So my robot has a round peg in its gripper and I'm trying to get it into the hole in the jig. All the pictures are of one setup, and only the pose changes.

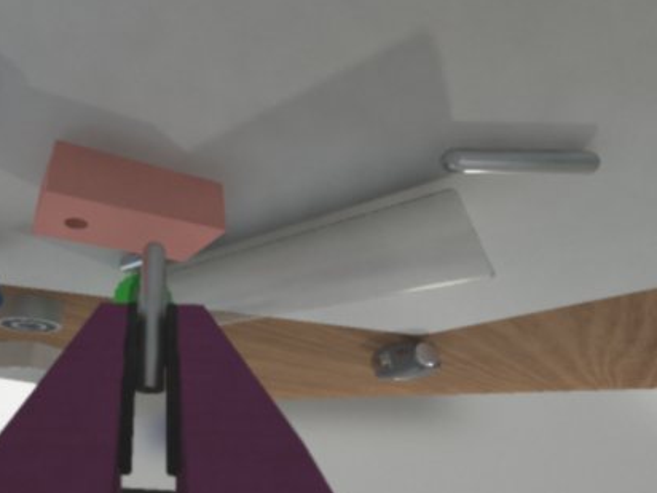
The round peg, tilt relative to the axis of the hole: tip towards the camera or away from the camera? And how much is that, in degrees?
away, 9 degrees
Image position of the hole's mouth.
(76, 223)
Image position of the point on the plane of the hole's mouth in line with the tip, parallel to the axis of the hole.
(154, 224)

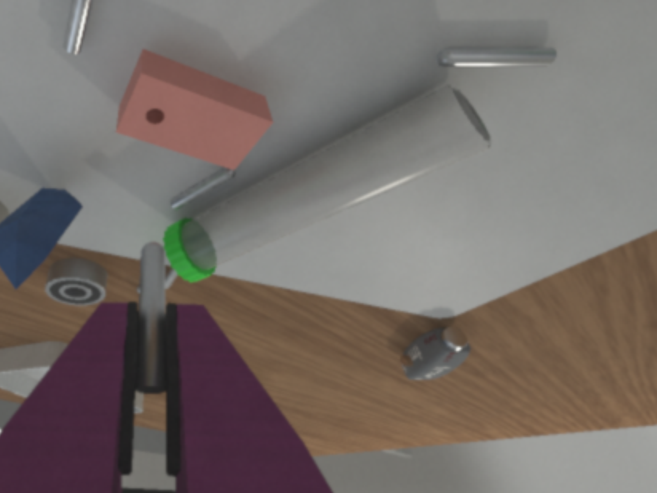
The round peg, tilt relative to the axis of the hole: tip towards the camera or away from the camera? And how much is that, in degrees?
0 degrees
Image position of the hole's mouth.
(155, 116)
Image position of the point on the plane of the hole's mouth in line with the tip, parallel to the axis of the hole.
(155, 121)

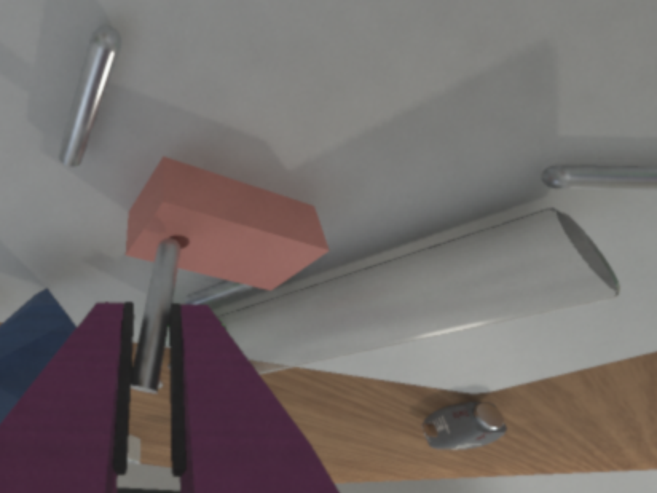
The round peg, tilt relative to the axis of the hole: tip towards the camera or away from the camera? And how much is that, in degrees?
towards, 6 degrees
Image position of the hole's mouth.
(177, 242)
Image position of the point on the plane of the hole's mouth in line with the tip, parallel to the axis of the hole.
(170, 235)

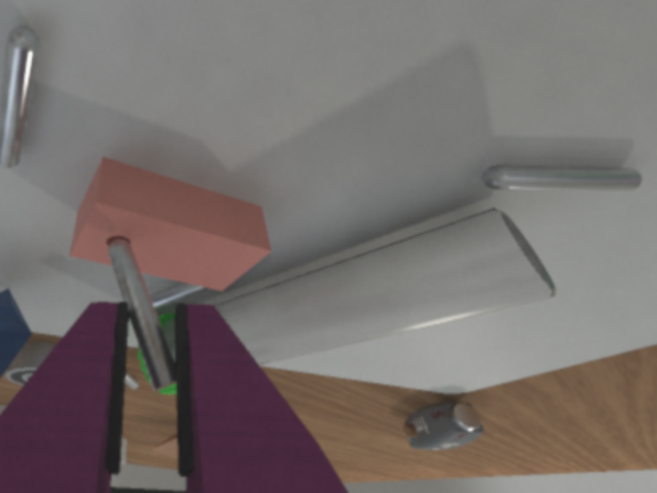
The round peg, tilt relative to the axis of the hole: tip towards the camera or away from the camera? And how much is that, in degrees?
towards, 6 degrees
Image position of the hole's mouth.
(118, 242)
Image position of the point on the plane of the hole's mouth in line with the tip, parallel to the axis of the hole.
(117, 235)

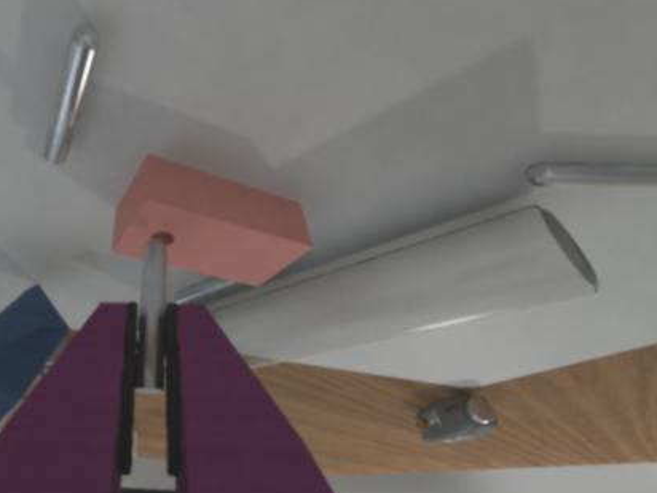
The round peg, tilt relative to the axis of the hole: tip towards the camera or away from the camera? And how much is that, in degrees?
towards, 4 degrees
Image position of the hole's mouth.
(162, 239)
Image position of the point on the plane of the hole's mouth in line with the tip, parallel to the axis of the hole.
(156, 233)

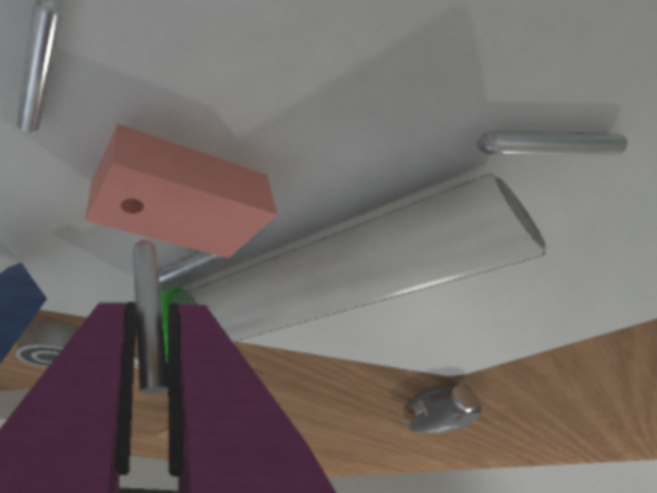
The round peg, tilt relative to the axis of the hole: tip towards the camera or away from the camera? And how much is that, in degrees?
towards, 2 degrees
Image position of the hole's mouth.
(132, 206)
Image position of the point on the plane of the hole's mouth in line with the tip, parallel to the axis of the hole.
(145, 207)

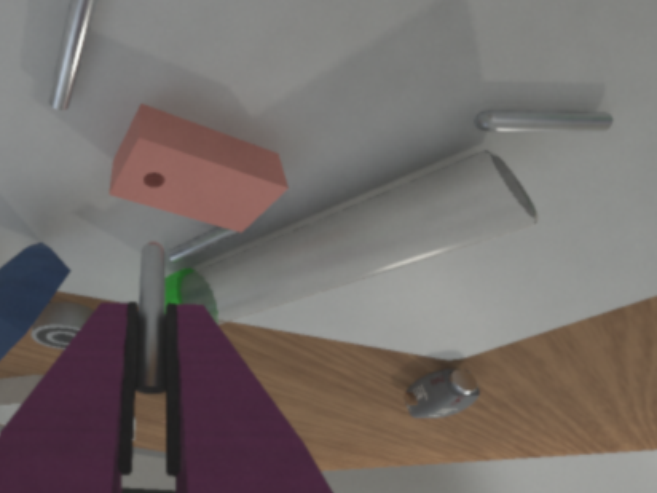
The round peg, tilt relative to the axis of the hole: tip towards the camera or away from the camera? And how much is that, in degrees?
0 degrees
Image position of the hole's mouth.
(154, 180)
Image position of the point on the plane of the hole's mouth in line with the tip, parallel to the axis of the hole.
(154, 180)
